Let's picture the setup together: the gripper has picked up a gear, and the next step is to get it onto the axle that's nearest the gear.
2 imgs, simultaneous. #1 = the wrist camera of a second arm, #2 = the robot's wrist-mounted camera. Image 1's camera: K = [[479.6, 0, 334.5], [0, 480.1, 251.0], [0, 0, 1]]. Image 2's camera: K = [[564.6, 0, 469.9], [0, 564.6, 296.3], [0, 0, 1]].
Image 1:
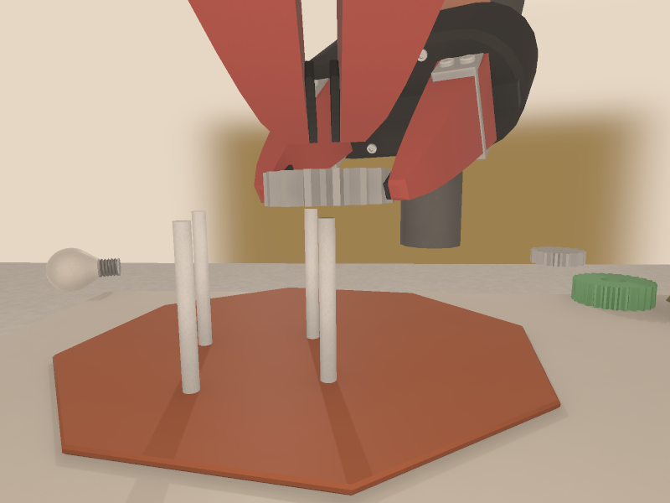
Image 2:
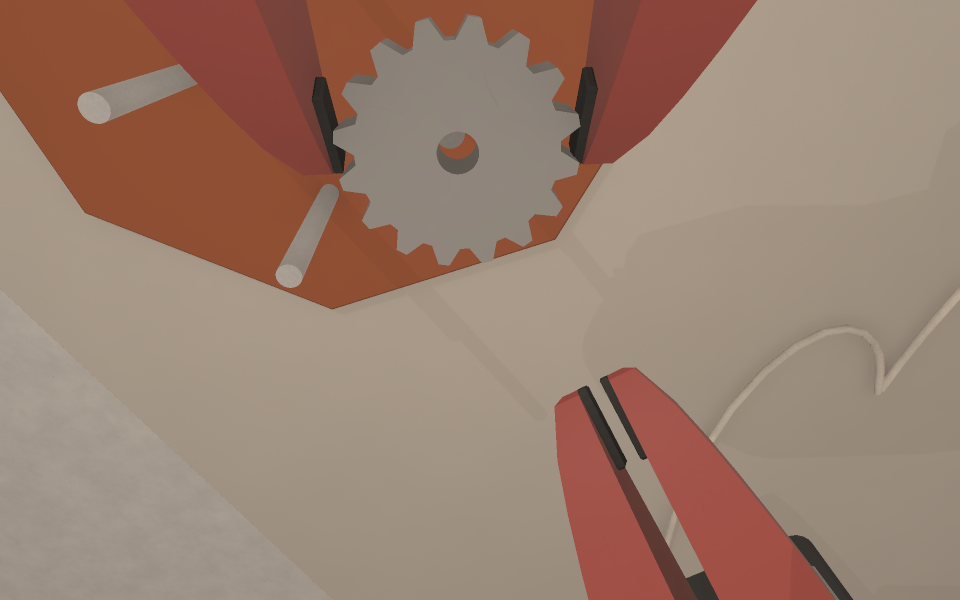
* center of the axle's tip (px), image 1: (326, 217)
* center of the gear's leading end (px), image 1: (329, 204)
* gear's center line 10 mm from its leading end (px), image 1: (328, 176)
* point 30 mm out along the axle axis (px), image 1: (325, 134)
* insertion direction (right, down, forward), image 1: [0.01, 0.99, 0.15]
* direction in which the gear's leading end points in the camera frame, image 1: [0.03, 0.99, 0.12]
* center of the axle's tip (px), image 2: (450, 134)
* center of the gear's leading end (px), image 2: (457, 139)
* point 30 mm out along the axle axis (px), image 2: (455, 174)
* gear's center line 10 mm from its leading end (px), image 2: (457, 151)
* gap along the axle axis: 5.0 mm
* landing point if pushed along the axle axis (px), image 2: (456, 134)
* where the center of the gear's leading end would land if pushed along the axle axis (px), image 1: (329, 217)
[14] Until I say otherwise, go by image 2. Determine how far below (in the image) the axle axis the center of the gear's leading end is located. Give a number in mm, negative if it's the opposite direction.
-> 0.0
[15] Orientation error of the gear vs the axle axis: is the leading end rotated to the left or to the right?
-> right
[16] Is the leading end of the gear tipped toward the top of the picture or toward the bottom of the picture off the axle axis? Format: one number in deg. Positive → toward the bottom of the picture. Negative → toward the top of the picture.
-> 0.9
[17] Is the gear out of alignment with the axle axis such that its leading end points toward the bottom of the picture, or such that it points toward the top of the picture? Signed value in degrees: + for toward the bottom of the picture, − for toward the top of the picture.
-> 0.9
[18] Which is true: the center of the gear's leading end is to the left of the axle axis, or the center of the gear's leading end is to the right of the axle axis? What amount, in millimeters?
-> right, 1.3 mm
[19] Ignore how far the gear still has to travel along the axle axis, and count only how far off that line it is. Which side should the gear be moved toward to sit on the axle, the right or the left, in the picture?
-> left
